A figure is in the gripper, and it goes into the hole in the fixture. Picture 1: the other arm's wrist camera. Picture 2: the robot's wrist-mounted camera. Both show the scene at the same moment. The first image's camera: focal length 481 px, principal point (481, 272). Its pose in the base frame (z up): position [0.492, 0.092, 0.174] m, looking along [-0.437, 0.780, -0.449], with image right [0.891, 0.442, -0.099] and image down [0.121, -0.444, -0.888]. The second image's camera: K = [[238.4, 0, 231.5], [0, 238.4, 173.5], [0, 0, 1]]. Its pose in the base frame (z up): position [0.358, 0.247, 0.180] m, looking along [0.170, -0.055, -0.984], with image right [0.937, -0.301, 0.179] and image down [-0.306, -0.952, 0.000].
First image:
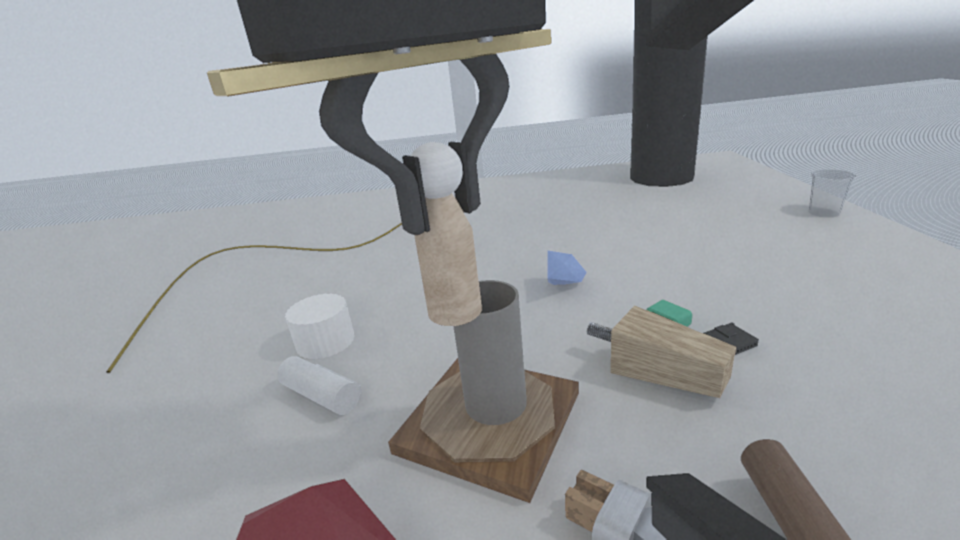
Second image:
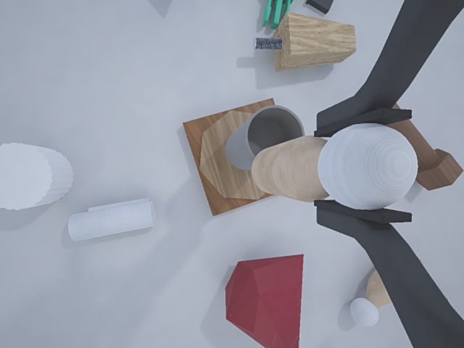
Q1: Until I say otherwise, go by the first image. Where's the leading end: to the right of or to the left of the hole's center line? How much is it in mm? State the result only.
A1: Left, 13.1 mm
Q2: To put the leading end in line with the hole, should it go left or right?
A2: Right
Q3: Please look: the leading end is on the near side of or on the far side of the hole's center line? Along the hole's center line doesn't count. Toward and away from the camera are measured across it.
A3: Near side
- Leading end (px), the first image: (455, 311)
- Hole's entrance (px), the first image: (484, 296)
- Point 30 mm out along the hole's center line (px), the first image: (476, 232)
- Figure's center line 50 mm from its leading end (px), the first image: (438, 196)
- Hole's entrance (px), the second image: (275, 136)
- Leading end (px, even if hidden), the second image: (273, 170)
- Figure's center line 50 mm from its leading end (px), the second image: (337, 167)
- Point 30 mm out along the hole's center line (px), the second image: (305, 123)
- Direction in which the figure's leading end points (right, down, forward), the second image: [-0.18, 0.00, 0.98]
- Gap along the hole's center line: 0.2 mm
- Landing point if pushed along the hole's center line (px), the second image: (273, 170)
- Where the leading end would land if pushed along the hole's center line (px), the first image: (455, 312)
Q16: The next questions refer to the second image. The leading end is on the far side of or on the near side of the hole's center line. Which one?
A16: Near side
